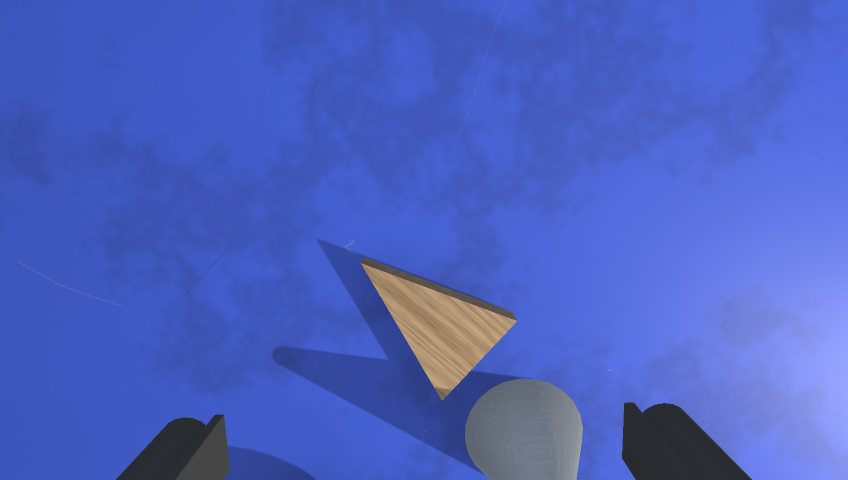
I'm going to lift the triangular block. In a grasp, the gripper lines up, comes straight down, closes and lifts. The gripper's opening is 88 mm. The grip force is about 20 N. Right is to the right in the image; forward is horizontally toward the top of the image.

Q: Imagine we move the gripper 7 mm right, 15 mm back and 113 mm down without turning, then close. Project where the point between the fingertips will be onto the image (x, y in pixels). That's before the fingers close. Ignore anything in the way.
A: (440, 326)

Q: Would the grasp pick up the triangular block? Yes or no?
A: Yes

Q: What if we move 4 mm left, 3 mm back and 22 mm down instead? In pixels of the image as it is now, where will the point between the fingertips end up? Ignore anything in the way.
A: (408, 399)

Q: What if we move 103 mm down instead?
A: (424, 300)
